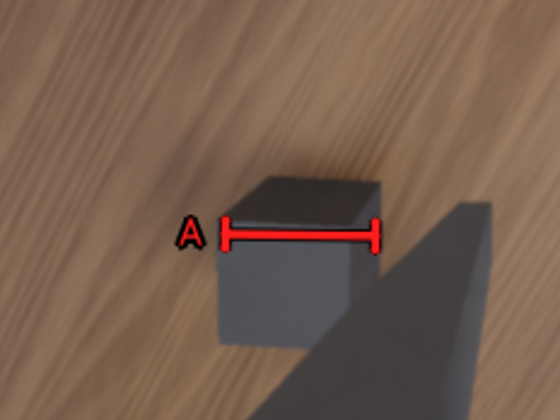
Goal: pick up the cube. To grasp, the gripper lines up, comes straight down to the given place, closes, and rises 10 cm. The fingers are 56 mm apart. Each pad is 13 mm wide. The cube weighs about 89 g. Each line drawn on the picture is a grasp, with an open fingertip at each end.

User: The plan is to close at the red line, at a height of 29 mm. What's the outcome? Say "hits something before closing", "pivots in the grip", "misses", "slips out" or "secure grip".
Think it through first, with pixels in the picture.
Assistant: Open fingertips: [225, 234] and [375, 236]
Way in: clear.
The fingers overlap it by 18 mm from their tips.
Width at the pads: 46 mm
Once gripped, the pads press on it head-on.
Weight: about 89 g
Center of mass: [306, 257], 11 mm horizontally from the middle of where it's gripped
The pads can hold that.
Answer: secure grip
